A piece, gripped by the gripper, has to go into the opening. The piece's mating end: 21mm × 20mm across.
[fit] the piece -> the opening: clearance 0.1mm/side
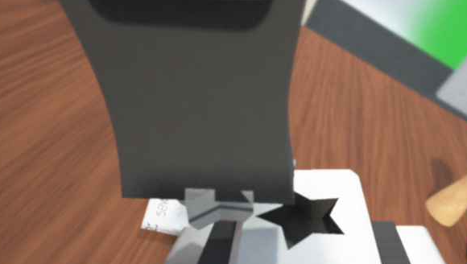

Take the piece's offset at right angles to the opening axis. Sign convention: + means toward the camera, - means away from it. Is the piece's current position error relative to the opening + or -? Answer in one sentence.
The error is -.
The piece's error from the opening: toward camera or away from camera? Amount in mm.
Away from camera, 4 mm.
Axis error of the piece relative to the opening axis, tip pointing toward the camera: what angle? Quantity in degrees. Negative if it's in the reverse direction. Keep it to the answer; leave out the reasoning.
-2.8
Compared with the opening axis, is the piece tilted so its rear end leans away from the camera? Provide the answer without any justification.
No
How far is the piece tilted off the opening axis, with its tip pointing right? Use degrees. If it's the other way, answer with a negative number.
-3.3
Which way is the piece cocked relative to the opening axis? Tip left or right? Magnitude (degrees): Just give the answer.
3.3 degrees left
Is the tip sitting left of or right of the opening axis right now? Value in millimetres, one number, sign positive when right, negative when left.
-19
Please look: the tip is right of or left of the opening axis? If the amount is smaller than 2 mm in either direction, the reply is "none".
Left
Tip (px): (217, 205)
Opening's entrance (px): (303, 215)
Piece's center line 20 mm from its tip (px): (208, 129)
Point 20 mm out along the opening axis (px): (303, 139)
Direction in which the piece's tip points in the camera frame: [-0.07, 0.78, 0.62]
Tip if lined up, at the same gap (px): (303, 209)
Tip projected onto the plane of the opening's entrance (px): (219, 212)
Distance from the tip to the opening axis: 20 mm
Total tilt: 4.3 degrees
